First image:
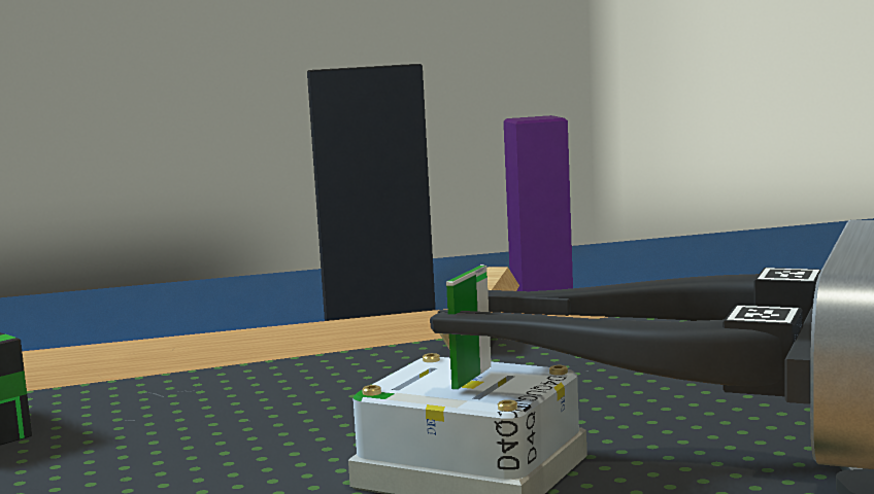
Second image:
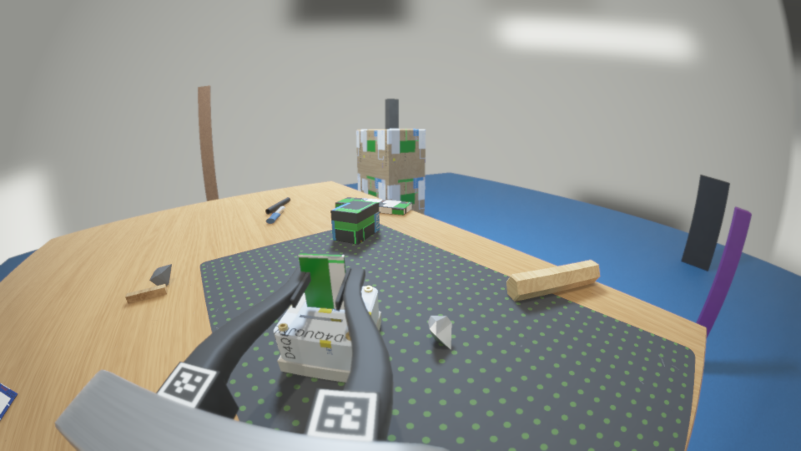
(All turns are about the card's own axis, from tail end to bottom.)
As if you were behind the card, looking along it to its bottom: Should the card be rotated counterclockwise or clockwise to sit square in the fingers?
counterclockwise

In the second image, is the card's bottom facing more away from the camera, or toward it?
away
